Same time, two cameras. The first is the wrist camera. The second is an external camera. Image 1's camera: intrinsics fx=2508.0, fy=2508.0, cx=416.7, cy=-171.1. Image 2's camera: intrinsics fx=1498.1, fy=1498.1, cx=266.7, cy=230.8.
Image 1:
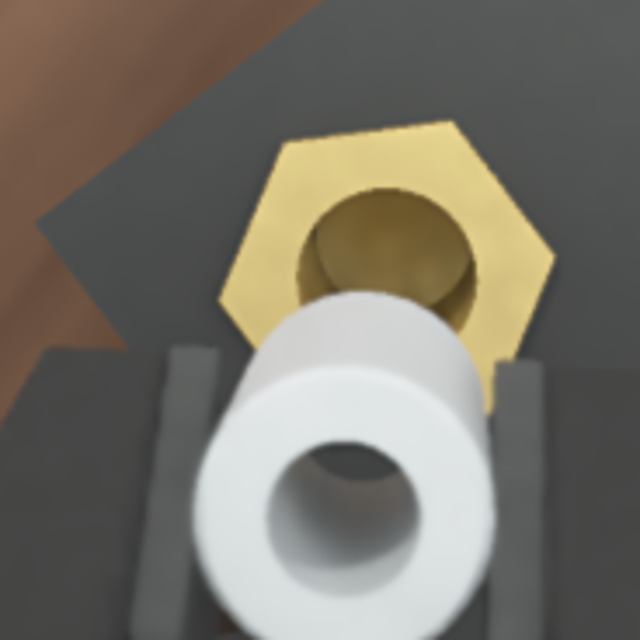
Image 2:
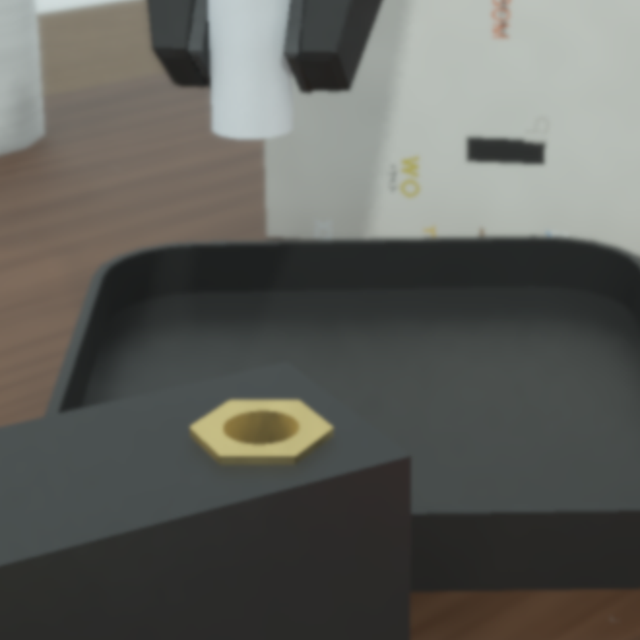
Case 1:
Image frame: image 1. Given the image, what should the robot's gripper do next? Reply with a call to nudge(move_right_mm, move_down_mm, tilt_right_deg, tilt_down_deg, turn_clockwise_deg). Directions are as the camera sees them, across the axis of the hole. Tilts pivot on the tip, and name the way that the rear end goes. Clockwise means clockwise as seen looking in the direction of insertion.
nudge(0.0, 0.0, 0, 0, 0)
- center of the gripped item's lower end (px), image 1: [362, 416]
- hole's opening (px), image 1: [386, 278]
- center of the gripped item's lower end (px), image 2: [252, 128]
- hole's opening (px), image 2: [261, 427]
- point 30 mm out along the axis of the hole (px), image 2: [255, 230]
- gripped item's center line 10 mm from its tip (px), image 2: [250, 55]
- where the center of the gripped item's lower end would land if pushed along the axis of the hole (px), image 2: [260, 427]
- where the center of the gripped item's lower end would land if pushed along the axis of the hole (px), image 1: [387, 278]
